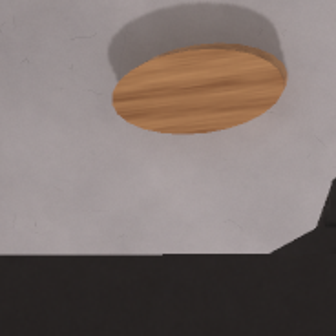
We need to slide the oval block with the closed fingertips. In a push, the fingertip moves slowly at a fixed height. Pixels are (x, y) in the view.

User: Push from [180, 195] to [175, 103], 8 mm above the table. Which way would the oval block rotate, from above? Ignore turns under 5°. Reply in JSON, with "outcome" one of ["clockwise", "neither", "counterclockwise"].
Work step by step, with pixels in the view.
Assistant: In the view, it goes mostly up.
The center of mass is at [201, 88].
The push's line passes left of the center of mass.
Pushing up, left of the center of mass, turns it clockwise.
Answer: {"outcome": "clockwise"}
